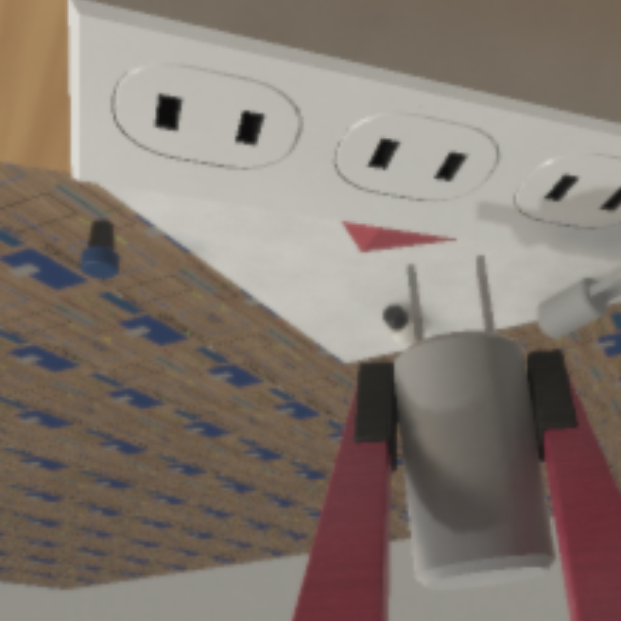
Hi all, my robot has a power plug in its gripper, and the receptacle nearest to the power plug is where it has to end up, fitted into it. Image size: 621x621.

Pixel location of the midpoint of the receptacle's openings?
(417, 160)
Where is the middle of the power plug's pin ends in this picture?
(445, 267)
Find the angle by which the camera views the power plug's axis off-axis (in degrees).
62
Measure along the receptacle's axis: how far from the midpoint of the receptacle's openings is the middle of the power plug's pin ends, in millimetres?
16 mm
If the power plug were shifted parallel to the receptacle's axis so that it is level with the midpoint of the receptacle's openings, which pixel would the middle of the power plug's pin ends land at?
(440, 195)
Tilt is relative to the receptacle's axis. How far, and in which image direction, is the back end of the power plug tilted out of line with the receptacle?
3° to the right
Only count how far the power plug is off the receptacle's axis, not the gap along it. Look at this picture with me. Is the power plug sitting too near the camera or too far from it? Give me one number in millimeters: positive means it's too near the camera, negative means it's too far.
-11 mm
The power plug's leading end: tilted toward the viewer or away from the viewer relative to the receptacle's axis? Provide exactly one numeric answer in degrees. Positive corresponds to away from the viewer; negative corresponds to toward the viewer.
-1
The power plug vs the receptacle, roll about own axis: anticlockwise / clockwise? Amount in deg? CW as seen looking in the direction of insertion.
24 deg anticlockwise
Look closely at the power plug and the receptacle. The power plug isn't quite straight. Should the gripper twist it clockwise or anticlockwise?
clockwise
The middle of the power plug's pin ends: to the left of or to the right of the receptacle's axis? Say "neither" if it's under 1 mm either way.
Right
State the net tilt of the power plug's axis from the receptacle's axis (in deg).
3
